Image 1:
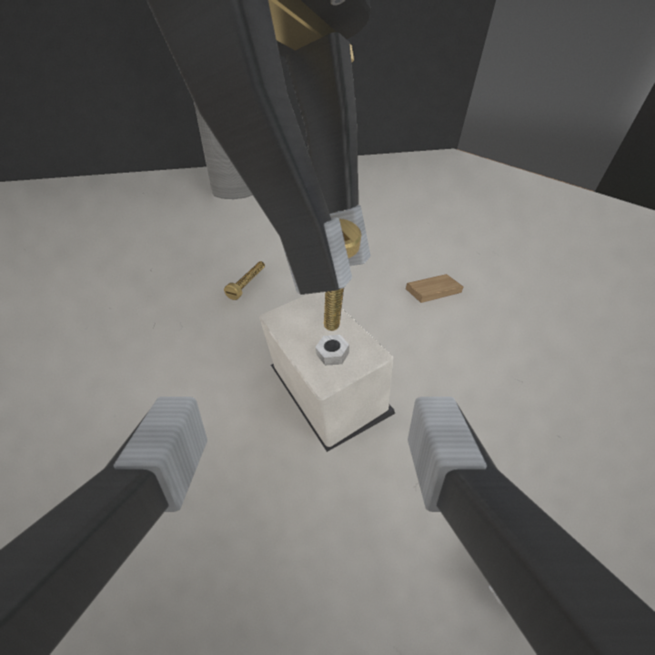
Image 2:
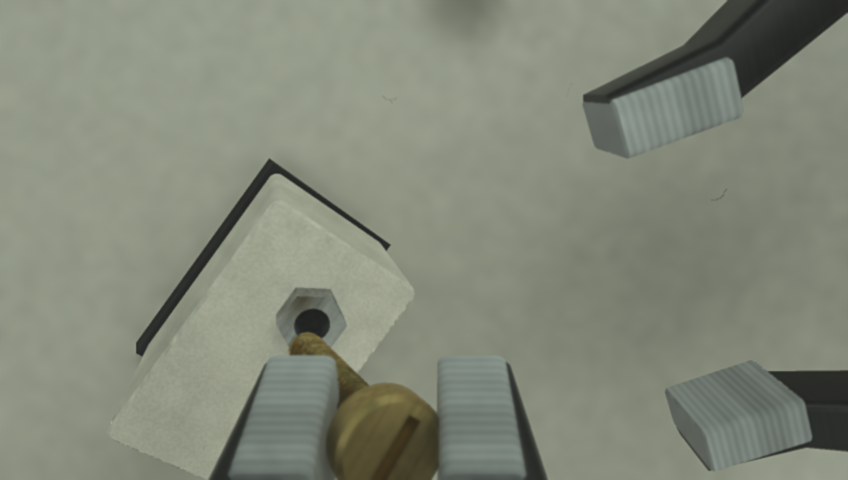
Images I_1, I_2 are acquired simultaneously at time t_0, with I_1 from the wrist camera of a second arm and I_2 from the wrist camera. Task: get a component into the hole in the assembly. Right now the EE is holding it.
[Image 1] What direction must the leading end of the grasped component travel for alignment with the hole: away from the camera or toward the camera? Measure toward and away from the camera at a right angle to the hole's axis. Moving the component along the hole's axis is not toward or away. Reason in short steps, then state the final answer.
Image 1: tip at (331, 324), hole at (332, 345)
Image 2: tip at (306, 349), hole at (312, 325)
Let g be the gap along the axis, d the offset away from image 1's camera, and s the offset to the right in image 1
s ≈ 0.8 mm
In image 1 it looks 10.0 mm out along the axis: 0.68 g + 0.73 d = 10.0
In image 2 it looks -2.2 mm across the axis (right is positive): -0.95 d - 0.3 s = -2.2
Solving: g = 12.5 mm, d = 2.1 mm
Answer: toward

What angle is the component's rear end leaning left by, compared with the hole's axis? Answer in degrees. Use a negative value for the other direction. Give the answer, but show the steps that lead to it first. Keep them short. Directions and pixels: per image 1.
Tip at (331, 324)
20 mm back along its center line: (333, 298)
If it were straight, that would be at (328, 291)
The difference has a component of 4.7 px right
At about 2.32 px/mm, that's 4.7 / 2.32 = 2.0 mm
Its rear end leans asin(2.0 / 20) = 6° that way, so its tip points left
Answer: -6

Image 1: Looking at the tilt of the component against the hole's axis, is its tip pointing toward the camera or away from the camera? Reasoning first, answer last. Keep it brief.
If it were straight, the component would be seen about 47° from end-on
It's seen about 35° from end-on
Its rear end leans 47 - 35 = 12° toward the camera, so its tip points away from the camera
Answer: away

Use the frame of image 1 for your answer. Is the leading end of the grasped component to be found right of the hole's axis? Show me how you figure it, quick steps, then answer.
Tip at (331, 324), hole at (332, 345)
Gap along the axis ≈ 12.5 mm
Pushed straight in, it lands at (333, 342)
Its miss has a component of 1.5 px right
Scale that way ≈ 1.99 px/mm
Offset = 1.5 / 1.99 = 0.8 mm
Answer: yes
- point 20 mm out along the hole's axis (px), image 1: (329, 316)
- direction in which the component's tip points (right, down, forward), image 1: [-0.04, 0.56, 0.83]
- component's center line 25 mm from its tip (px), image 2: (334, 383)
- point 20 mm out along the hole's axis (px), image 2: (319, 363)
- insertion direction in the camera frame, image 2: [-0.26, -0.25, 0.93]
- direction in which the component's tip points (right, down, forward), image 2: [-0.40, -0.06, 0.91]
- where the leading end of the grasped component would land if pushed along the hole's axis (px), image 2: (303, 326)
